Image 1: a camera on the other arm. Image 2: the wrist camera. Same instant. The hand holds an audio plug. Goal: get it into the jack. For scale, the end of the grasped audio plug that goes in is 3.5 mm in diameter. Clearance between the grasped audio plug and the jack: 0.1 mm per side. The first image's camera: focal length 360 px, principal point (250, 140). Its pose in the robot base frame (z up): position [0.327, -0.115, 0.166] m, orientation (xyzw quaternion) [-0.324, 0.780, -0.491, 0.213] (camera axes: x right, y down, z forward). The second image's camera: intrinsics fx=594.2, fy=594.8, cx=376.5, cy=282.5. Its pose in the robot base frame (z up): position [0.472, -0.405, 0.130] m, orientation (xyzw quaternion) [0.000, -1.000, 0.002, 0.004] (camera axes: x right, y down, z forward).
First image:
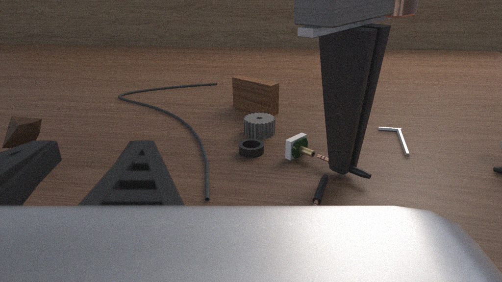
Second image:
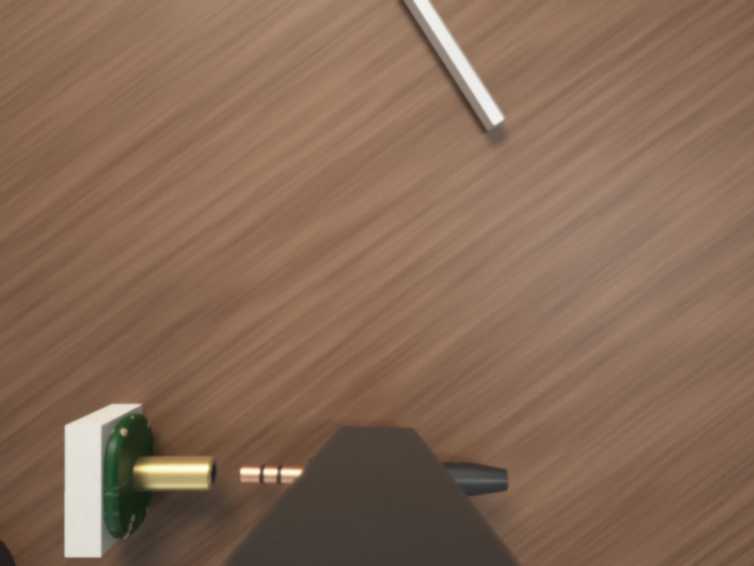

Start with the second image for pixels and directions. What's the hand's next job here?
It's lined up and straight, so push it straight in.
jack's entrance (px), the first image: (313, 154)
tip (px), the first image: (317, 156)
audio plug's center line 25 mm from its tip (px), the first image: (340, 164)
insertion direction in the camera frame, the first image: [-0.70, -0.30, 0.65]
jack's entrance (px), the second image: (213, 473)
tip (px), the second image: (239, 473)
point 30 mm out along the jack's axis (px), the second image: (361, 472)
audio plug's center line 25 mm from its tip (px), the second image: (363, 476)
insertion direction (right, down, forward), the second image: [-1.00, 0.00, -0.01]
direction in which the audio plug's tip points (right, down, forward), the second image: [-1.00, -0.02, 0.01]
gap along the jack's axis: 5.4 mm
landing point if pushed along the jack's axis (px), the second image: (213, 473)
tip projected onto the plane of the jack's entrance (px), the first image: (313, 154)
